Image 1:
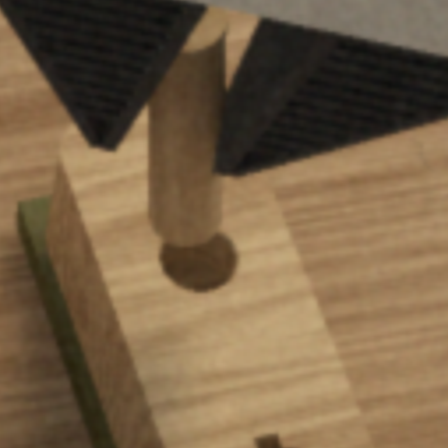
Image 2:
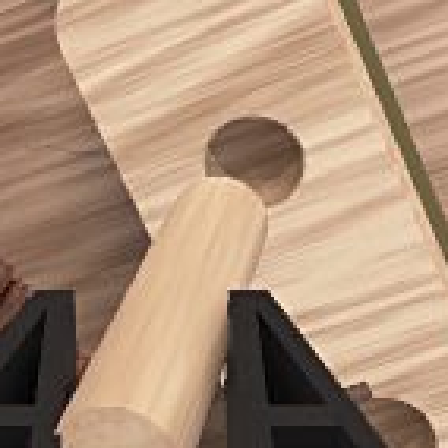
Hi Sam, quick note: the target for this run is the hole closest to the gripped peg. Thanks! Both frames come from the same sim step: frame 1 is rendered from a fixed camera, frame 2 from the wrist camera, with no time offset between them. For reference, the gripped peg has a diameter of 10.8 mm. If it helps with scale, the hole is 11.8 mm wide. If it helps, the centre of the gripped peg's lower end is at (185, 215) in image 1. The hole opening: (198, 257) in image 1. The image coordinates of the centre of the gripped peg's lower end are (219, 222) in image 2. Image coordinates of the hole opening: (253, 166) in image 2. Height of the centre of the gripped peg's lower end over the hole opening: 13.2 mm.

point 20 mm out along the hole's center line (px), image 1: (216, 185)
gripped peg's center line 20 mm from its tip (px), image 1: (186, 138)
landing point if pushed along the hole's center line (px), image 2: (224, 178)
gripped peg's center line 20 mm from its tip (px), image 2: (184, 303)
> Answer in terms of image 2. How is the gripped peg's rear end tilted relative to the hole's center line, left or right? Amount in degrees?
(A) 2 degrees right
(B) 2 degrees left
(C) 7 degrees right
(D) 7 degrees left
D
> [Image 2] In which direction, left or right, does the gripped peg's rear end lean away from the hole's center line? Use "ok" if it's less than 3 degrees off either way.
left
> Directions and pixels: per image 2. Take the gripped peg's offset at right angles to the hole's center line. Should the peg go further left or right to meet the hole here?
right
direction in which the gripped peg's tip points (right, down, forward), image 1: [0.08, 0.54, 0.84]
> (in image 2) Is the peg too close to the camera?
No.
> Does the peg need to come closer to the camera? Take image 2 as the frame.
Yes.
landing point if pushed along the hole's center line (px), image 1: (174, 263)
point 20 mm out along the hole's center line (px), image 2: (249, 234)
